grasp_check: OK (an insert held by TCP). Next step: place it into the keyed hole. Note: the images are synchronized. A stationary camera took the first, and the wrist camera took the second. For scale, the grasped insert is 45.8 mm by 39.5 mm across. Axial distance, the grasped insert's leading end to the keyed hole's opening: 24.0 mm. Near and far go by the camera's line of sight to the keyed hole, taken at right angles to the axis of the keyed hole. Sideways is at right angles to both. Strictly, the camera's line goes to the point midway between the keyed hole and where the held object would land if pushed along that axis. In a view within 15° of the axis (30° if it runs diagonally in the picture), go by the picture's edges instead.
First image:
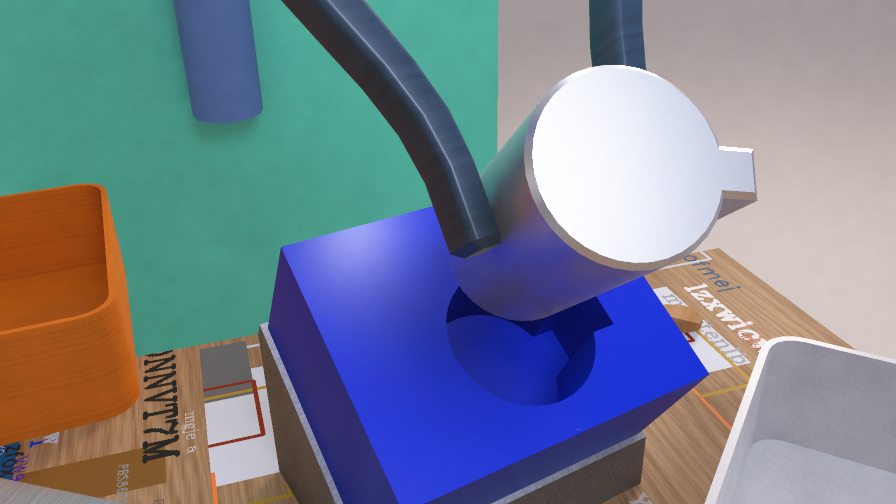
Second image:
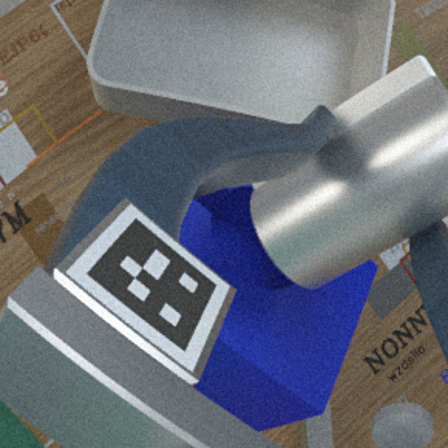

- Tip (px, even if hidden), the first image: (518, 246)
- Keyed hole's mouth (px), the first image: (522, 332)
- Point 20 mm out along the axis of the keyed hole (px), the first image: (547, 296)
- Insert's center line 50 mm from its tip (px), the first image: (590, 192)
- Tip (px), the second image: (287, 237)
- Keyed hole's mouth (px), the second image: (261, 236)
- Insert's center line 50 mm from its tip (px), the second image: (415, 160)
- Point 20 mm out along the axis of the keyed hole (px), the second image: (290, 212)
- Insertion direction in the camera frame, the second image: [-0.63, 0.41, 0.66]
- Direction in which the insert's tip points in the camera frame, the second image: [-0.81, 0.46, 0.35]
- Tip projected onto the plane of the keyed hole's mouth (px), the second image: (251, 265)
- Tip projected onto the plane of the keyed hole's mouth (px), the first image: (491, 292)
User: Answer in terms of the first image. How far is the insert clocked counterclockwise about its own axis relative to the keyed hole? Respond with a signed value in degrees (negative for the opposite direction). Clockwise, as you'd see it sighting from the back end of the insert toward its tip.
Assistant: -23
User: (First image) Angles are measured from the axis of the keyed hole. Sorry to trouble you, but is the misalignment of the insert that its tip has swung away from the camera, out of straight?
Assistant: Yes
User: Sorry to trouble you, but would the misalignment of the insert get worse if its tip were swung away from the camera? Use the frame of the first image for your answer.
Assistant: Yes
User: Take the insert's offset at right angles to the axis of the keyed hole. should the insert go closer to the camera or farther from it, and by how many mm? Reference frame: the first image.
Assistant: closer to the camera, 5.7 mm
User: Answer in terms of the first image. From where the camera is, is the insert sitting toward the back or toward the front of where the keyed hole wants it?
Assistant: back
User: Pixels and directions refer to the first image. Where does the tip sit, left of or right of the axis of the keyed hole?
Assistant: Left
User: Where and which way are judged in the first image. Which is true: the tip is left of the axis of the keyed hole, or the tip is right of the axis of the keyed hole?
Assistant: Left
